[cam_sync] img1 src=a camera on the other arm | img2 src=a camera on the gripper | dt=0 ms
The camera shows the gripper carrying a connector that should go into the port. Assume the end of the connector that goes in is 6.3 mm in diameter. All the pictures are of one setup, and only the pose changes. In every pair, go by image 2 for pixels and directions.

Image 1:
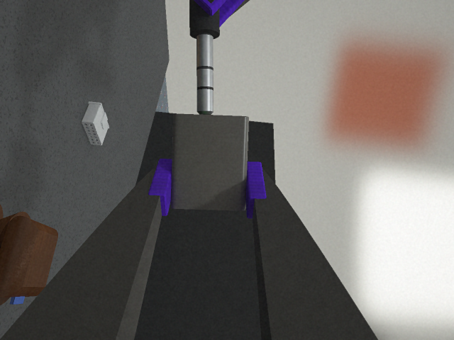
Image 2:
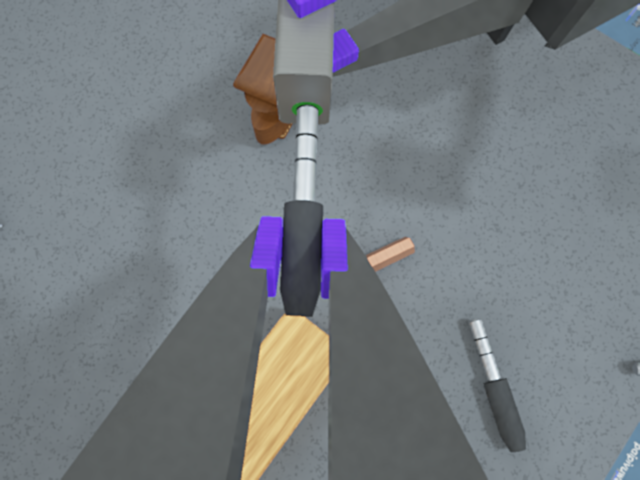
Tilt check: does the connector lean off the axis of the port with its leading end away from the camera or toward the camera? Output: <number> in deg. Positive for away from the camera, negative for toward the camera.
-2
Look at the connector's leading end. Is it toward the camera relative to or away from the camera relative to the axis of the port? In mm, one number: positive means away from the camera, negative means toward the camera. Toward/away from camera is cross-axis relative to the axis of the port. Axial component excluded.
-2
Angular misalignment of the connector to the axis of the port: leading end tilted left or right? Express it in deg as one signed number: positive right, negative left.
0
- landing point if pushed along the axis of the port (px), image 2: (307, 106)
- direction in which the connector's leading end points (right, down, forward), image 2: [0.03, -0.98, 0.20]

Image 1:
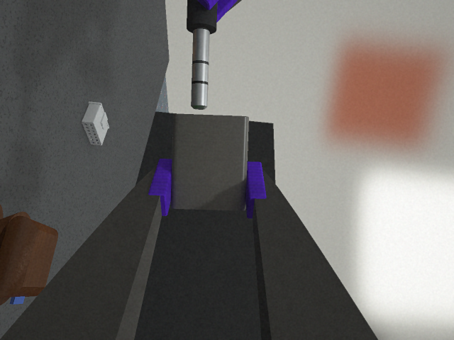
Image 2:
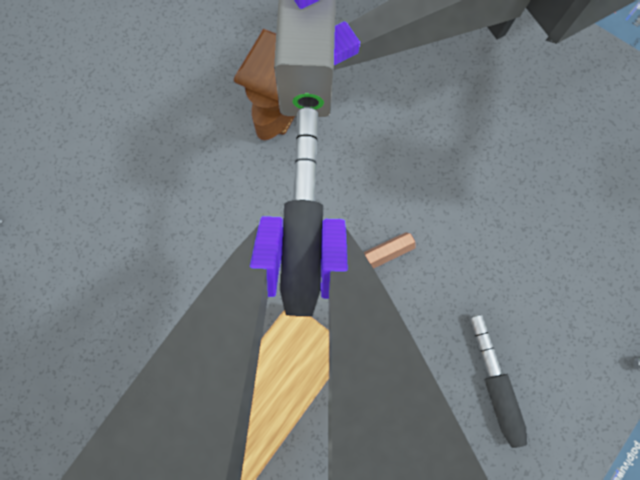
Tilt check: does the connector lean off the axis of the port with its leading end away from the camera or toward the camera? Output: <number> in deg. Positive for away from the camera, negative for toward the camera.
0
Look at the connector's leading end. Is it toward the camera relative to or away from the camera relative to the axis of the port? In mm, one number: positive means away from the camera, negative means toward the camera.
0
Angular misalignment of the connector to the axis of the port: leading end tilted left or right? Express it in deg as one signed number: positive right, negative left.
0
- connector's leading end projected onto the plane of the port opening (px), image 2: (308, 102)
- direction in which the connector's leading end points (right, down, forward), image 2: [0.03, -0.97, 0.23]

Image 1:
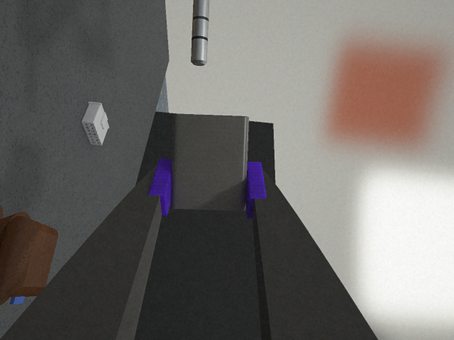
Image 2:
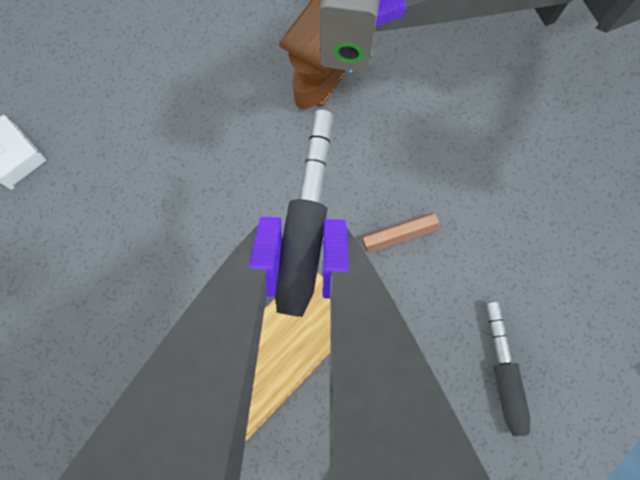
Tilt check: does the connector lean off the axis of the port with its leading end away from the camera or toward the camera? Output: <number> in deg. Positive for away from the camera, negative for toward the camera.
1
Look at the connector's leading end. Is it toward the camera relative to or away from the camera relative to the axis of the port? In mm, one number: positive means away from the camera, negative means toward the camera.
1
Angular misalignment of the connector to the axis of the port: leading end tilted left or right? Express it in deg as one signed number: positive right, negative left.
0
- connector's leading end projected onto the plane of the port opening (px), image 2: (334, 53)
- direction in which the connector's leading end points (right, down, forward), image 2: [0.15, -0.96, 0.24]

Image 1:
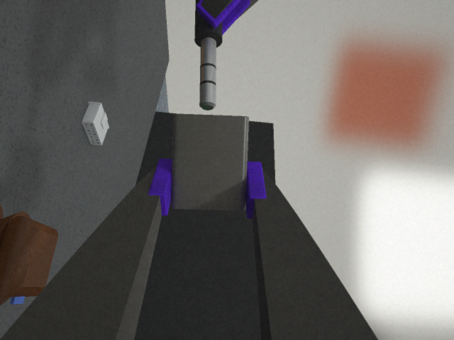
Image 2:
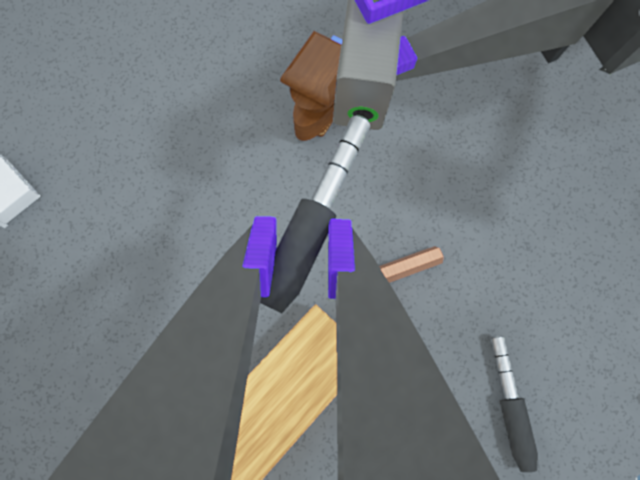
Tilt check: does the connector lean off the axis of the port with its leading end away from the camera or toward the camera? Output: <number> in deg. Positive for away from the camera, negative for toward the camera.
-1
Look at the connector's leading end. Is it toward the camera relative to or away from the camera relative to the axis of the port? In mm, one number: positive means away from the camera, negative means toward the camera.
-3
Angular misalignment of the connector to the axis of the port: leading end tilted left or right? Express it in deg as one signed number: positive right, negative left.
18
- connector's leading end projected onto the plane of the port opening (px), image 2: (363, 109)
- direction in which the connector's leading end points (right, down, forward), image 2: [0.43, -0.89, 0.18]
